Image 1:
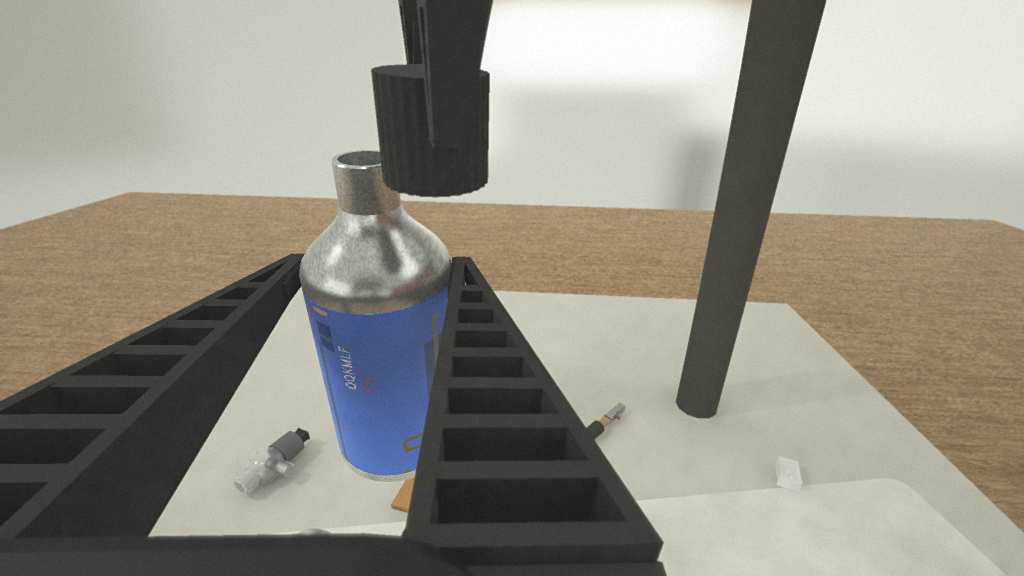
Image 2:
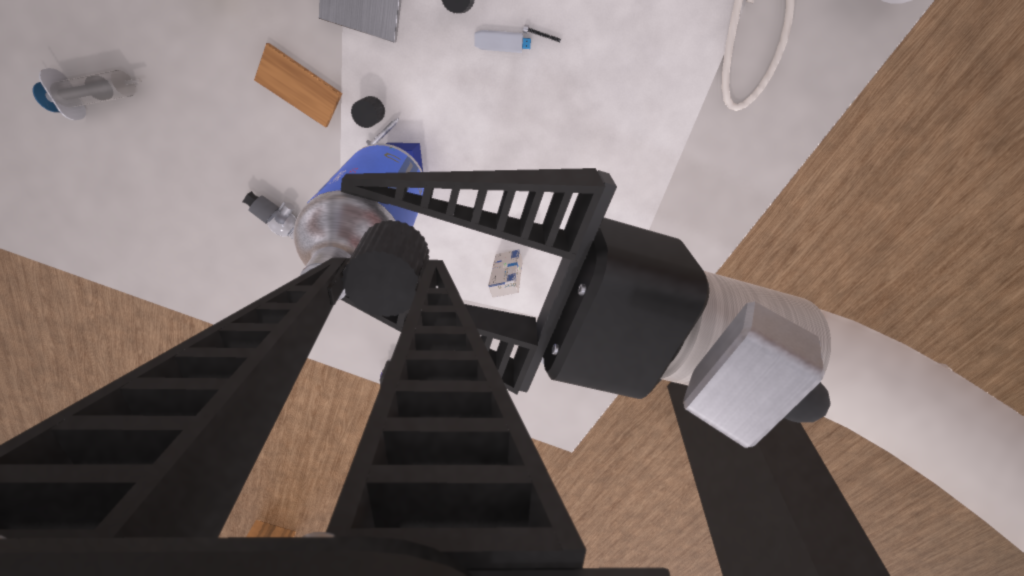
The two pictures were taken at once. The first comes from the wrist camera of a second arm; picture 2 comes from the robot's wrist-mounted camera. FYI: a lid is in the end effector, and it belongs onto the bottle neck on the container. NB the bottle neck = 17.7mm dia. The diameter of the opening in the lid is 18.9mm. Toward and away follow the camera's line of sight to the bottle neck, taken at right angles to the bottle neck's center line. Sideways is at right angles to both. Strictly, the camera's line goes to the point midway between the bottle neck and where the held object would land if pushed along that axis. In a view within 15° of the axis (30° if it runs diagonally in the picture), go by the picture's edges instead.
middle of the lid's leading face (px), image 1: (436, 179)
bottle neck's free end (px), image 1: (364, 158)
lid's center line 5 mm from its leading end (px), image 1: (435, 157)
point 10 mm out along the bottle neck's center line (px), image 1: (359, 120)
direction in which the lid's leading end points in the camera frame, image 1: [-0.05, 0.85, 0.53]
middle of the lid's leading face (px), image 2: (395, 251)
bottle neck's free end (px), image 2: (323, 283)
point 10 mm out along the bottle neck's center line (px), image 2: (314, 298)
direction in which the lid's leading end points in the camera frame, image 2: [-0.03, -0.53, 0.85]
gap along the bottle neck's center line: 2.6 mm
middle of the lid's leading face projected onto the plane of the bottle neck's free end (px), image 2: (396, 247)
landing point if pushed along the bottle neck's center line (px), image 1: (436, 189)
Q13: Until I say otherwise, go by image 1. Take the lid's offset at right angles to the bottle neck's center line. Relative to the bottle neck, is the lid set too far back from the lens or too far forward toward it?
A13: Too far forward toward the lens, 28.2 mm.
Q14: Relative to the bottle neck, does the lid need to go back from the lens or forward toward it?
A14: Back from the lens, 28.2 mm.
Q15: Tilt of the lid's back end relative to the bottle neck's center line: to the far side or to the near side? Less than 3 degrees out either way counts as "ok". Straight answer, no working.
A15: ok
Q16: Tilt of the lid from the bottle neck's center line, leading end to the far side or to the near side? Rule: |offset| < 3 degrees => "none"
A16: none
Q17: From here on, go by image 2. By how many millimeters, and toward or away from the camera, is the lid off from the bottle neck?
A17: 28.4 mm toward the camera.
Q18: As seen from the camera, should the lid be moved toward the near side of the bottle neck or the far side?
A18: far
